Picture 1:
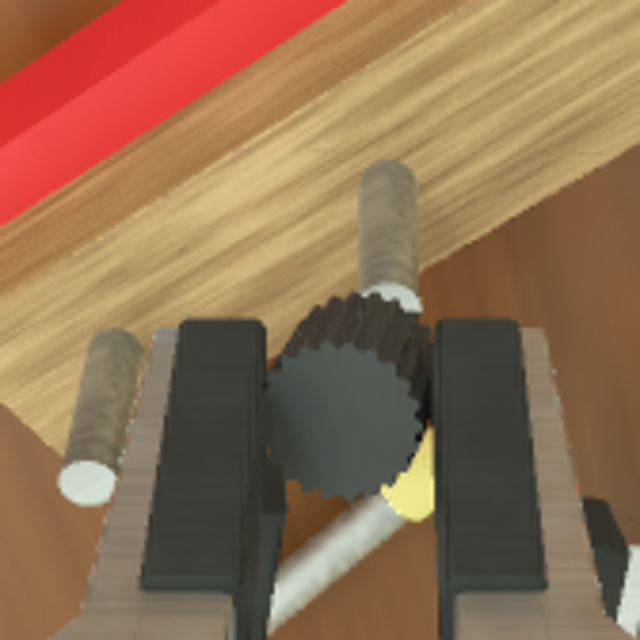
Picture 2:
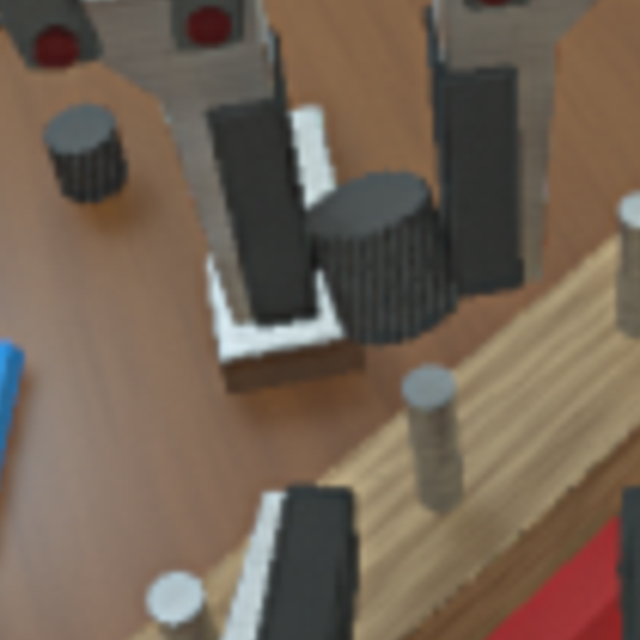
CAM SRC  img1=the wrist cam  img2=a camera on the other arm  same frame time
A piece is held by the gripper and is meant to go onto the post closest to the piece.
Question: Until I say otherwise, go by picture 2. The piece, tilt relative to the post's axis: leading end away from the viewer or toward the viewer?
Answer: Toward

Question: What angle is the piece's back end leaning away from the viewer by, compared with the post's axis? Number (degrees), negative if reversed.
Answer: 18.4

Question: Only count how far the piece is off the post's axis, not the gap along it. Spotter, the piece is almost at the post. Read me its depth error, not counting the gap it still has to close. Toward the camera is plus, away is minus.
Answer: -2.5 mm

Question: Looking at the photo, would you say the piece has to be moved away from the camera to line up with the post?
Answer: No

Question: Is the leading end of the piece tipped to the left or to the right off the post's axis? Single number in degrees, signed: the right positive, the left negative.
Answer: 9.8
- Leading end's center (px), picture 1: (365,365)
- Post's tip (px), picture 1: (388,309)
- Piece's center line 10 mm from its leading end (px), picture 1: (347,401)
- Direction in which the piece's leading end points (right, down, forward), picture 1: [0.15, -0.23, 0.96]
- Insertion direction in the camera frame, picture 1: [-0.01, -0.53, 0.84]
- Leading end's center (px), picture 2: (400,309)
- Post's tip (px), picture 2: (429,387)
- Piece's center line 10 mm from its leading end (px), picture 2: (377,240)
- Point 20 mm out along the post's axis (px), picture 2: (418,282)
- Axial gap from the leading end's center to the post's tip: 12.7 mm
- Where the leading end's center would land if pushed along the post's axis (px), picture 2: (407,373)
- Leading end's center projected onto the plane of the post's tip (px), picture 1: (366,289)

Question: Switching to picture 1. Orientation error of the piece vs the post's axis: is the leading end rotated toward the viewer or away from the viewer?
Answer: Away

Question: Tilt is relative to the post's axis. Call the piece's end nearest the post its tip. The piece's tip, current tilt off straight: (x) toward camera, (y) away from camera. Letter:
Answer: y
